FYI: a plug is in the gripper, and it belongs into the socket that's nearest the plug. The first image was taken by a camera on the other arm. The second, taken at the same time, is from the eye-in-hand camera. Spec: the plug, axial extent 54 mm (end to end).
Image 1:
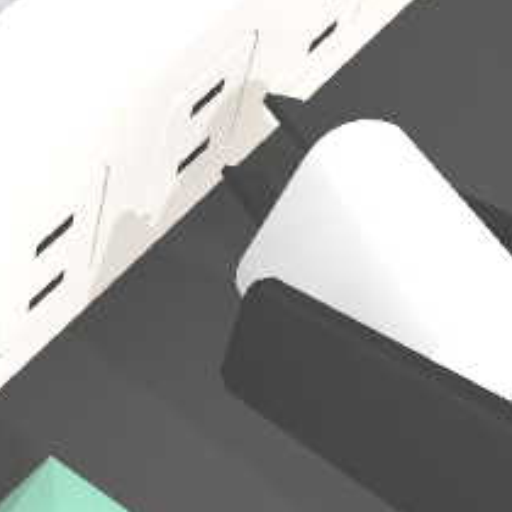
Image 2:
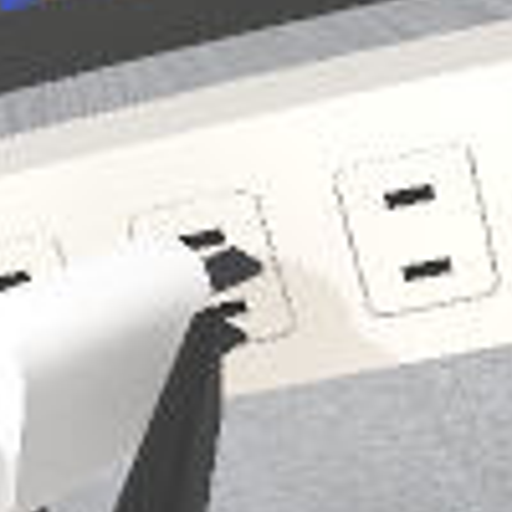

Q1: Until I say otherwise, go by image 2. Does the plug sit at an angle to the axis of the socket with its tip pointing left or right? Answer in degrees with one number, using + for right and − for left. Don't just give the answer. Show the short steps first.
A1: Tip at (241, 293)
30 mm back along its center line: (103, 361)
If it were straight, that would be at (216, 399)
The difference has a component of 120.5 px left
At about 7.46 px/mm, that's 120.5 / 7.46 = 16.2 mm
Its rear end leans asin(16.2 / 30) = 33° that way, so its tip points right
=> 33
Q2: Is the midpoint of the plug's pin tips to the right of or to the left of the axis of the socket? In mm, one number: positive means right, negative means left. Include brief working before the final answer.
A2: Tip at (241, 293), socket at (212, 276)
Gap along the axis ≈ 6.6 mm
Pushed straight in, it lands at (246, 273)
Its miss has a component of 32.3 px right
Scale that way ≈ 6.35 px/mm
Offset = 32.3 / 6.35 = 5.1 mm
=> 5.1
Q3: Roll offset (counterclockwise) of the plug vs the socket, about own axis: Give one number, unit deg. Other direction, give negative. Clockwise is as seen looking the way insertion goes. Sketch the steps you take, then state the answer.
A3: Across its tip, its midline runs from (226, 284) to (257, 303)
Matched to the socket, that would run from (226, 293) to (257, 293)
So it's rolled about 28° clockwise
=> -28
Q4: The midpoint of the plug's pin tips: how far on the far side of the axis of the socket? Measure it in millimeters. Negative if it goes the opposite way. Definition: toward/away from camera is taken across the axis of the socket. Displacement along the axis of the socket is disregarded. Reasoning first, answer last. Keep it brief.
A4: Image 2: tip at (241, 293), socket at (212, 276)
Image 1: tip at (259, 135), socket at (200, 127)
Let g be the gap along the axis, d the offset away from image 2's camera, and s the offset to the right in image 2
s ≈ 5.1 mm
In image 2 it looks 1.3 mm out along the axis: 0.47 g + 0.88 d - 0.02 s = 1.3
In image 1 it looks 7.5 mm out along the axis: 0.95 g + 0.11 d + 0.28 s = 7.5
Solving: g = 6.6 mm, d = -1.9 mm
=> -1.9
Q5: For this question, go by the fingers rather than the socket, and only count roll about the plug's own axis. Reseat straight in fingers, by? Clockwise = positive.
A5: -14°
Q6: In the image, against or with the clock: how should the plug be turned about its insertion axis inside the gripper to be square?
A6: against the clock
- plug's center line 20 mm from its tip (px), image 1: (325, 222)
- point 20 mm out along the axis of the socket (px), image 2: (194, 339)
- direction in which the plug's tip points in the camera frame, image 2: [0.56, -0.29, 0.78]
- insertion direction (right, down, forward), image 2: [0.03, -0.44, 0.90]
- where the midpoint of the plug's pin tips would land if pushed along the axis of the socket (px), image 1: (221, 110)
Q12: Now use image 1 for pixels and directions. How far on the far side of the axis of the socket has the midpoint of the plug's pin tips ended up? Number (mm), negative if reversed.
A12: 4.0
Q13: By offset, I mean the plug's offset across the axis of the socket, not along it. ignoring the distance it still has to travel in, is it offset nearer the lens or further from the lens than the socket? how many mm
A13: further from the lens, 4.0 mm
